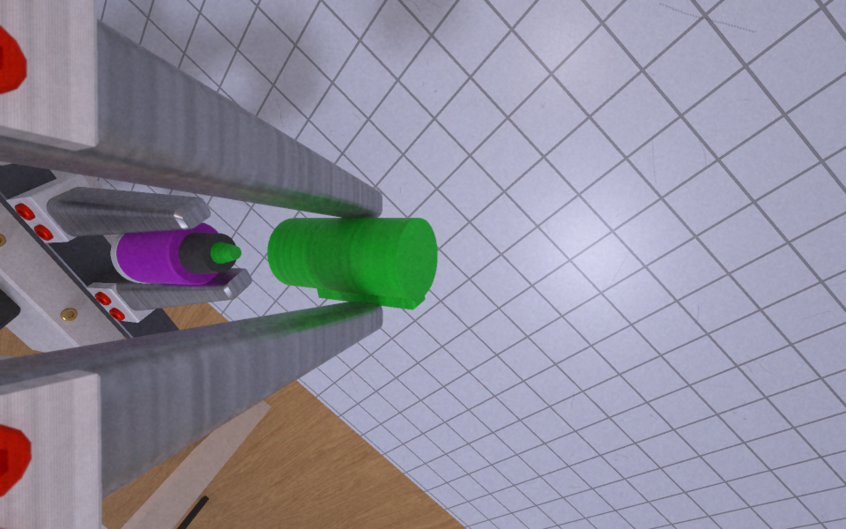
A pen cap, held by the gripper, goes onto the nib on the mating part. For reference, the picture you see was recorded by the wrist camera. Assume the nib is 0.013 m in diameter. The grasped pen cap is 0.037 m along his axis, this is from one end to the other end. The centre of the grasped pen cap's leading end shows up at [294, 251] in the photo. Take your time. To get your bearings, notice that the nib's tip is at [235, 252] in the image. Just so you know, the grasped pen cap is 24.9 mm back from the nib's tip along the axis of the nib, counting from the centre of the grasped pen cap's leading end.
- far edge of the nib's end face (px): [241, 252]
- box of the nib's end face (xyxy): [229, 246, 241, 259]
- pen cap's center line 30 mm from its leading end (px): [391, 257]
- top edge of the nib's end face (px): [235, 246]
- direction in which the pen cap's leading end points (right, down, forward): [-0.87, -0.06, 0.49]
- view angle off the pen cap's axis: 43°
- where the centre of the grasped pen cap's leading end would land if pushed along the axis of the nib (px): [228, 252]
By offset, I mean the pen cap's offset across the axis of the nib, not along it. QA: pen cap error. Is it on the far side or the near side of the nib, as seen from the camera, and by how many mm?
Near side, 2 mm
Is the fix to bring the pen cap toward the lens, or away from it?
Away from the lens, 2 mm.
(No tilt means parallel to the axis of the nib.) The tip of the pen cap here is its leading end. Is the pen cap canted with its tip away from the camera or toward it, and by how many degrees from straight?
Tip away from the camera, 3°
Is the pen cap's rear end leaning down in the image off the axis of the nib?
yes
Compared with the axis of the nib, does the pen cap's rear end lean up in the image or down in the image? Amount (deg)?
down, 3°
